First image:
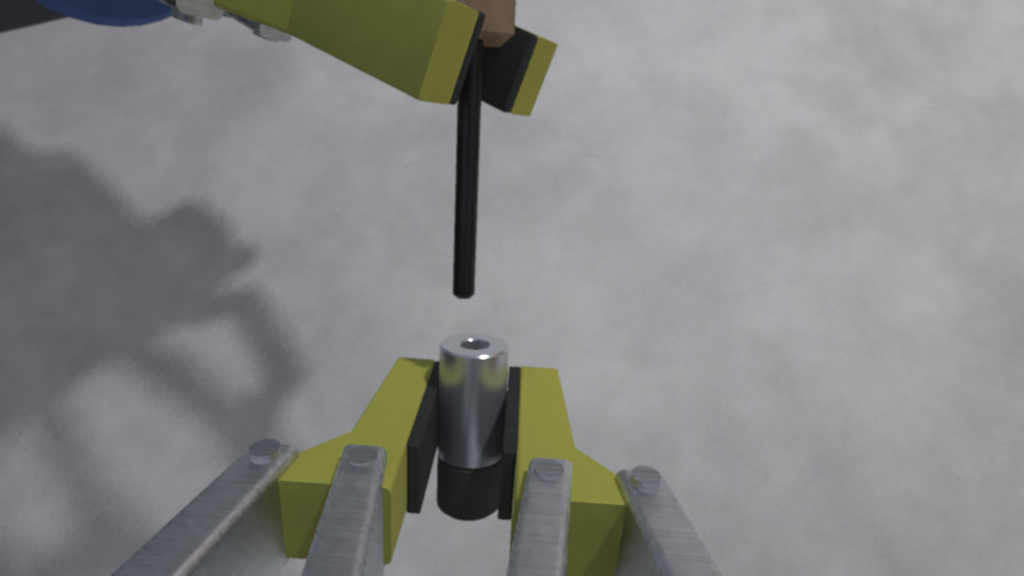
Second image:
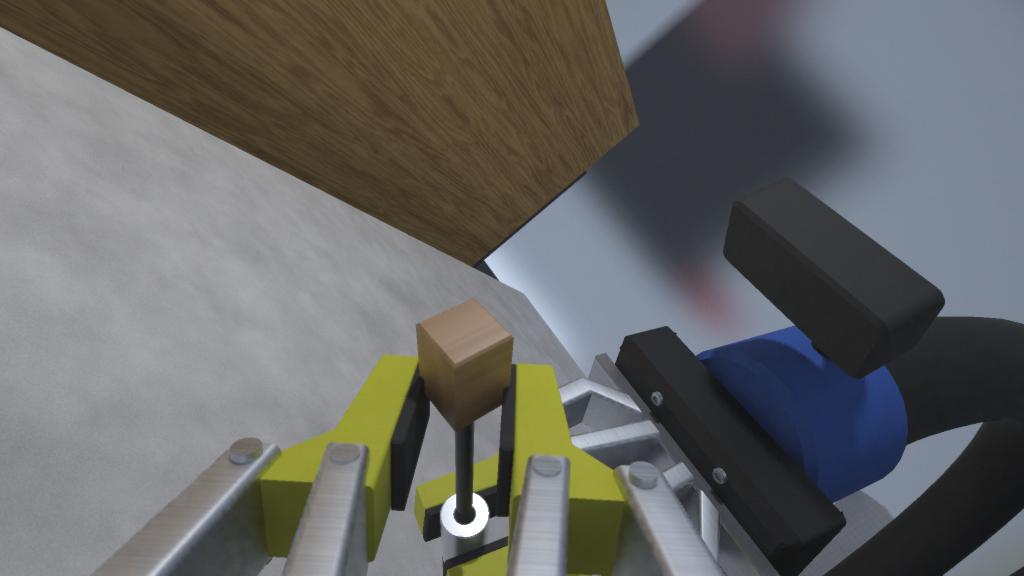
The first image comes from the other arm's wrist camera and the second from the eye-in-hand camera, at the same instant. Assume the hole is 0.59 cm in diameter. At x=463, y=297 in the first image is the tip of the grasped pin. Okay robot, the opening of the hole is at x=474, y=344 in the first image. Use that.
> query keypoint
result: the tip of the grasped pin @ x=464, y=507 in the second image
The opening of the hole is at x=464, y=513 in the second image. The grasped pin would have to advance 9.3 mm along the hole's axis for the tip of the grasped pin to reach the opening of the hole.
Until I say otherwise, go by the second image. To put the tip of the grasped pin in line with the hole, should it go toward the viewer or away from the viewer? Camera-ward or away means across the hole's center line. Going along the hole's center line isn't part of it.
away

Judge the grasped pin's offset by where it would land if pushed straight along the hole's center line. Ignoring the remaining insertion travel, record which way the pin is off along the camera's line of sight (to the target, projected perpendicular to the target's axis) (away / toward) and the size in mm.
Toward, 3 mm

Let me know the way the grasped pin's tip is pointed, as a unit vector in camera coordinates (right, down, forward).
[-0.07, 0.74, 0.67]

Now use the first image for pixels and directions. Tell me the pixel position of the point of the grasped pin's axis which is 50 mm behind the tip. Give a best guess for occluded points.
x=471, y=26

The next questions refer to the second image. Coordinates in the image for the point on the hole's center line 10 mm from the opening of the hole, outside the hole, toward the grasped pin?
x=464, y=495

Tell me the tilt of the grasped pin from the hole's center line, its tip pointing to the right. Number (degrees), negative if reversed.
0

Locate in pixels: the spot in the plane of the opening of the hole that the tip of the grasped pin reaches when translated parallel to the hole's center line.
x=464, y=523

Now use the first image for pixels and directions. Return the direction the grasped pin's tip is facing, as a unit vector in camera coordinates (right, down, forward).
[-0.05, 0.97, 0.24]

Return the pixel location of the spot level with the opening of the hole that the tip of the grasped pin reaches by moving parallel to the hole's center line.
x=462, y=341

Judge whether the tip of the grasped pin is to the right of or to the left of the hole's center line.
left

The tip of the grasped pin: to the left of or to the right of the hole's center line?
left
